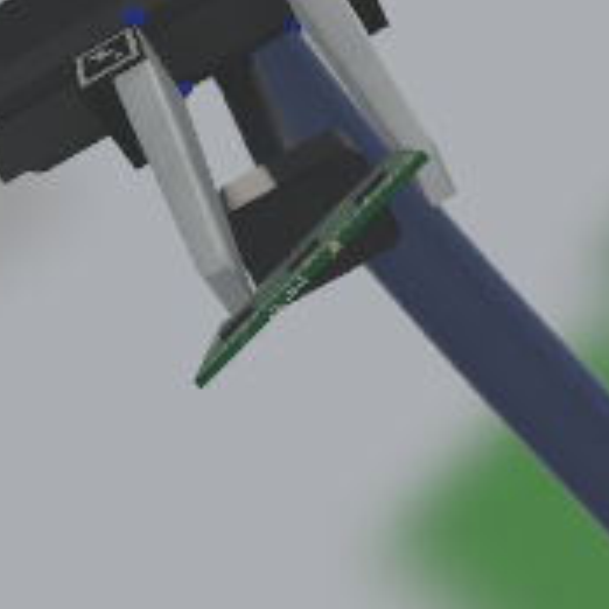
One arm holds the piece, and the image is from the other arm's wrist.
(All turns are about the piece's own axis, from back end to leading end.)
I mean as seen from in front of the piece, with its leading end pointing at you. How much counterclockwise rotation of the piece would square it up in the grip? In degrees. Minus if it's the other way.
-16
